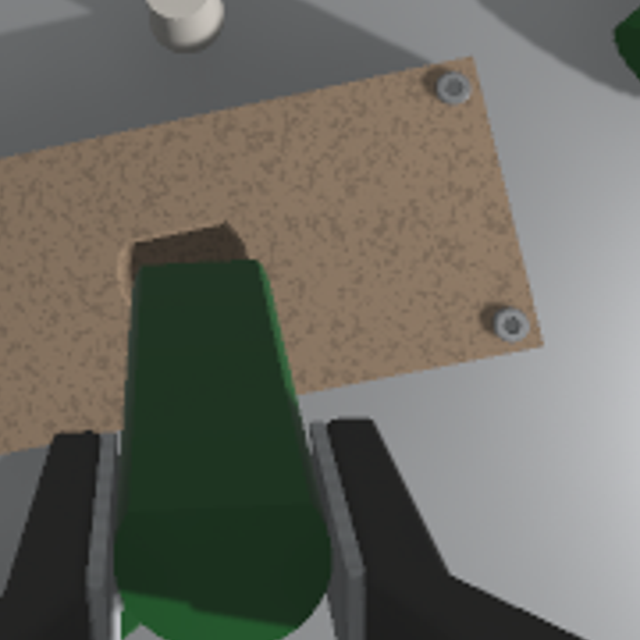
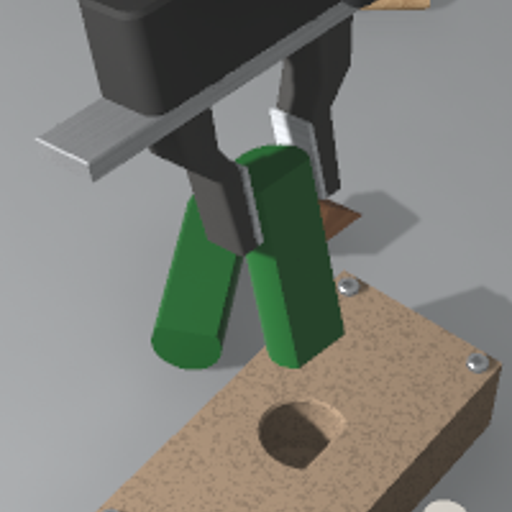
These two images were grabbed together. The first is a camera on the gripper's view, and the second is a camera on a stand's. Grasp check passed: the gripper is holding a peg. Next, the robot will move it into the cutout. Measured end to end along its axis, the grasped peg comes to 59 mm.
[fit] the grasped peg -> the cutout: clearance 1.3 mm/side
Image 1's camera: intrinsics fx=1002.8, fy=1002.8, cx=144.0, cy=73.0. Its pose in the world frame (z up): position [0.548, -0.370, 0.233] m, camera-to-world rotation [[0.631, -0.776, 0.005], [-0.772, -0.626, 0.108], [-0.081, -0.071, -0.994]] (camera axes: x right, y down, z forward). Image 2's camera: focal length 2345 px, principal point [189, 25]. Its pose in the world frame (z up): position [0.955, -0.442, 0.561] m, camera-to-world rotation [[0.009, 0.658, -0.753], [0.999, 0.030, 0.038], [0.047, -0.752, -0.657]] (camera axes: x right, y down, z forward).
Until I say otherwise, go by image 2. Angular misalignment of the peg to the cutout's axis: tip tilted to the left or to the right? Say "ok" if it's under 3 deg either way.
right
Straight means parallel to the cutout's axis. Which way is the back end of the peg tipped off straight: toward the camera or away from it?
The back end is tipped away from the camera.
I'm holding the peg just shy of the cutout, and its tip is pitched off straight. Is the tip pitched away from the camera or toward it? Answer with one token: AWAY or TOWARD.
TOWARD
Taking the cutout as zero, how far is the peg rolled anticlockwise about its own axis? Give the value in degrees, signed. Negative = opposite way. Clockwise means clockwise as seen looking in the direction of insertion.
-9
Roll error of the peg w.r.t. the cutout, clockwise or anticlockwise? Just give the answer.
clockwise
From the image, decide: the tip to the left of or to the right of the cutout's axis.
left
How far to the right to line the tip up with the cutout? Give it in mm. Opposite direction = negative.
2
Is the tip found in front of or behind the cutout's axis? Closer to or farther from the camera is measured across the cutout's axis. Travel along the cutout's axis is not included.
in front
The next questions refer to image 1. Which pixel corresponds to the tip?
[201, 299]
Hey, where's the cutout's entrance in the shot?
[183, 271]
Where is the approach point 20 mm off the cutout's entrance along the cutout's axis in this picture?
[178, 285]
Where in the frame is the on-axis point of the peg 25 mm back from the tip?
[208, 383]
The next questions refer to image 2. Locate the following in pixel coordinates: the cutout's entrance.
[303, 432]
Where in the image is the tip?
[306, 343]
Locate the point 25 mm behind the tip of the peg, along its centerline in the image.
[291, 270]
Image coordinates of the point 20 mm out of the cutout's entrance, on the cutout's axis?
[309, 387]
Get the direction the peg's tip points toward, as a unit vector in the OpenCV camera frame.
[0.19, 0.85, 0.49]
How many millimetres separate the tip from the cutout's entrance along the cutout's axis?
43 mm
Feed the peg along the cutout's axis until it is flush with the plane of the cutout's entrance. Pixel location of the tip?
[294, 442]
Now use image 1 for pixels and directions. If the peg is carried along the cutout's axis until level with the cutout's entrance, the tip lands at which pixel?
[206, 266]
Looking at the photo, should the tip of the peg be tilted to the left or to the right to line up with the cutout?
To the right.
